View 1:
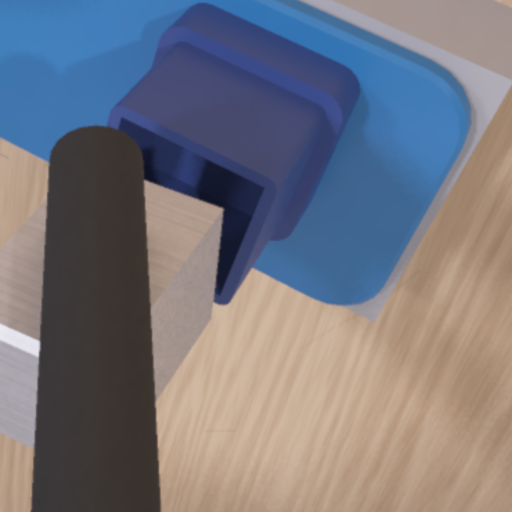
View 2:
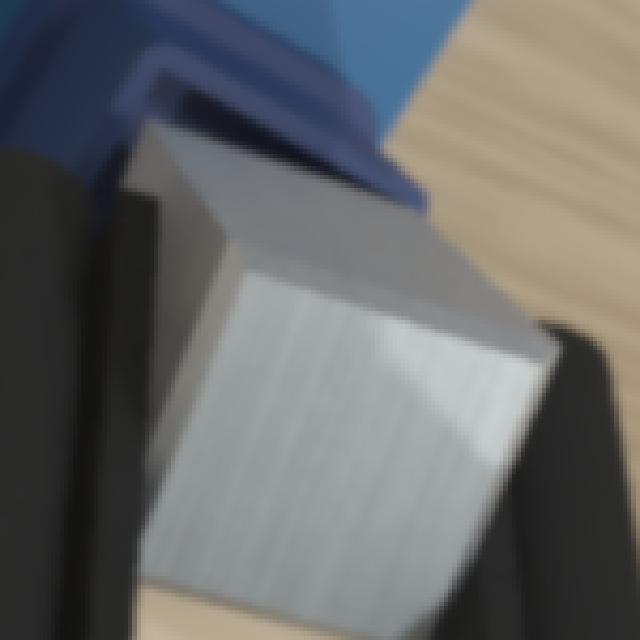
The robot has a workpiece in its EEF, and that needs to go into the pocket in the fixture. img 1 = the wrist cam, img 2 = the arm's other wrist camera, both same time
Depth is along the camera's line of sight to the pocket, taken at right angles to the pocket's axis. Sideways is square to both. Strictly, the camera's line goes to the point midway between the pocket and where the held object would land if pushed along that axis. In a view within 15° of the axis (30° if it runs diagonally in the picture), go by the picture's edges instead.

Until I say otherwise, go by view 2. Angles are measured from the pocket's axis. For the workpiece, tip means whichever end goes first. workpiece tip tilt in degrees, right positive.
3
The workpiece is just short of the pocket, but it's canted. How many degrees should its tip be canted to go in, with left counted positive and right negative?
+3°
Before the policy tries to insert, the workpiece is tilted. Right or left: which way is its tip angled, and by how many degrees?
Right, 3 degrees
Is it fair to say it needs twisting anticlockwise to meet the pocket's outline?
No
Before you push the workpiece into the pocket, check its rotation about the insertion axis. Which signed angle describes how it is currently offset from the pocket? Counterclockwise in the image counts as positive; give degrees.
+11°
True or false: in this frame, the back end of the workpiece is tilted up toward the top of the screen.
True
